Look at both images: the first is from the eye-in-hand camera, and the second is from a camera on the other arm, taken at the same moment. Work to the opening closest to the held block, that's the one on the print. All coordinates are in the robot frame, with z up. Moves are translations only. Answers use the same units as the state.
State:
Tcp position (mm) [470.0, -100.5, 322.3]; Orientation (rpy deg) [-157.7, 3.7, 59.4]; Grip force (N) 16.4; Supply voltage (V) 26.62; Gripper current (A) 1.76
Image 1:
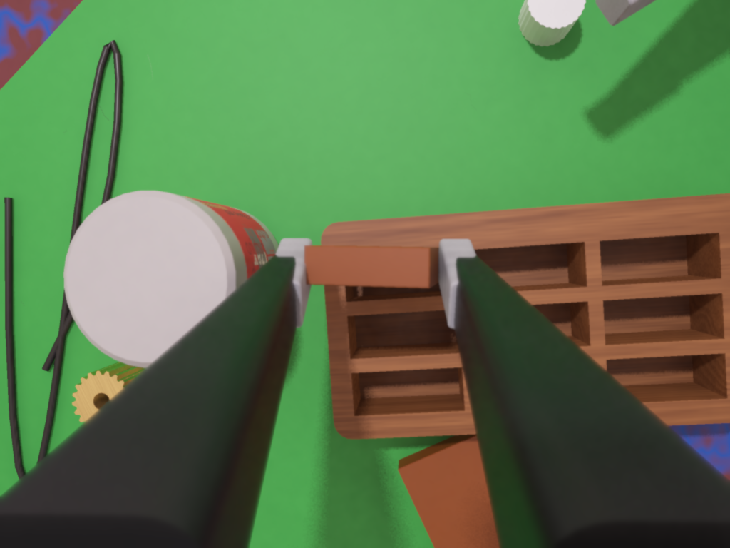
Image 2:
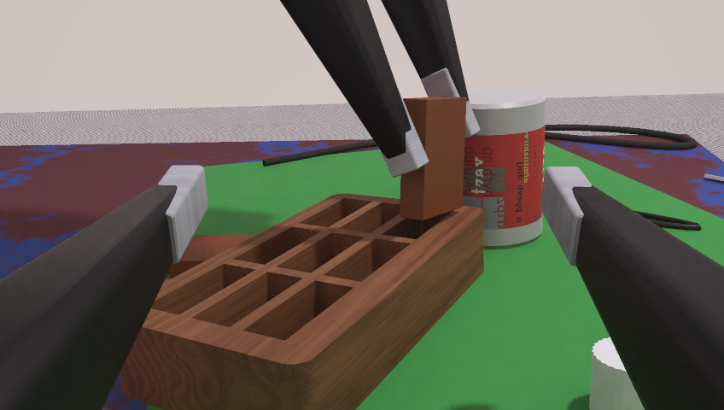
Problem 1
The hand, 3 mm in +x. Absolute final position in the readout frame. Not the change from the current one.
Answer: [473.0, -100.5, 322.3]
